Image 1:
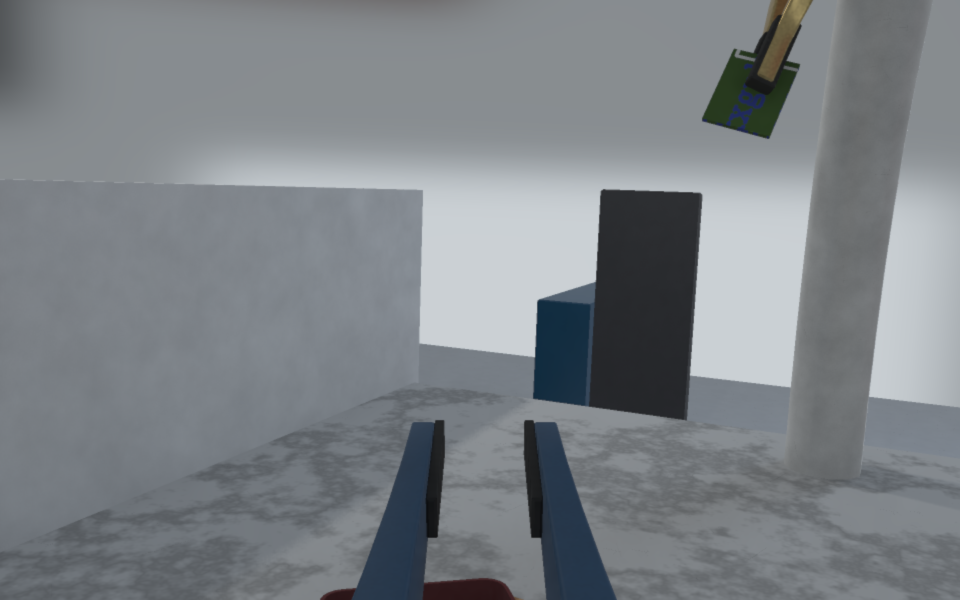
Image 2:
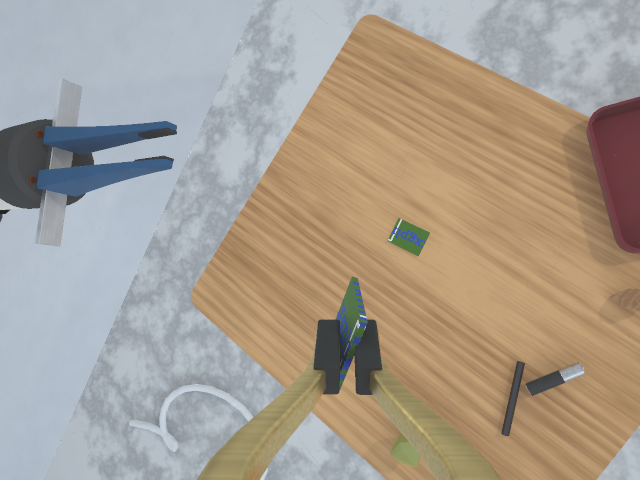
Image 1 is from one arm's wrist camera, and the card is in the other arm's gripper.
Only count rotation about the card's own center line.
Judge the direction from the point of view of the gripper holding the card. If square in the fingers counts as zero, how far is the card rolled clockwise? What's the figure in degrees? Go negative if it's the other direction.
20

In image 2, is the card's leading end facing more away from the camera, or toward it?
away
